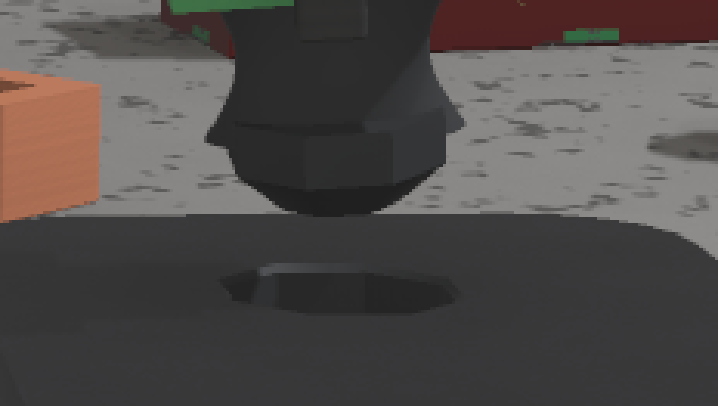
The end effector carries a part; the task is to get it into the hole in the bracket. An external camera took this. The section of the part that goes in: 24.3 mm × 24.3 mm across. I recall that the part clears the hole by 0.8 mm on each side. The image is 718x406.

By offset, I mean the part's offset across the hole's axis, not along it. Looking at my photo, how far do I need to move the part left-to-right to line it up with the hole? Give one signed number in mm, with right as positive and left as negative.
+0.7 mm

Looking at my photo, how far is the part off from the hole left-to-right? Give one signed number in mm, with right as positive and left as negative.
-0.7 mm

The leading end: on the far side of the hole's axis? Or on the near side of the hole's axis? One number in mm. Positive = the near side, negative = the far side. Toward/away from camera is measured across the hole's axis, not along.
-3.0

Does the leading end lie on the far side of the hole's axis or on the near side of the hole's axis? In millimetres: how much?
Far side, 3.0 mm

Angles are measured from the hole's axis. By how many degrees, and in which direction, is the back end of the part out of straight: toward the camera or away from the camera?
5.6°, toward the camera

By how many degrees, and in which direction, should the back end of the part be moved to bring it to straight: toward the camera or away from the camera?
5.6°, away from the camera

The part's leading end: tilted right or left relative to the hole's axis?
Right

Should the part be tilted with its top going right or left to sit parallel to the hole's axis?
Right

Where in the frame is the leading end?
(337, 199)

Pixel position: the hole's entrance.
(340, 288)

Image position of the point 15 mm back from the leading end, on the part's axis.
(333, 79)

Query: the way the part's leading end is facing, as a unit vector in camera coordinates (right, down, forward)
[0.10, 0.96, 0.27]

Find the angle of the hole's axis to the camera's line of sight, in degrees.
77.4°

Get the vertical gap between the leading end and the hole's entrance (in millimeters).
10.2 mm

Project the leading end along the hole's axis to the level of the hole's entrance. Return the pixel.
(334, 283)

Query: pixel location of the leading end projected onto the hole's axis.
(343, 205)

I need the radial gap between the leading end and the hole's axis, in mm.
3.1 mm
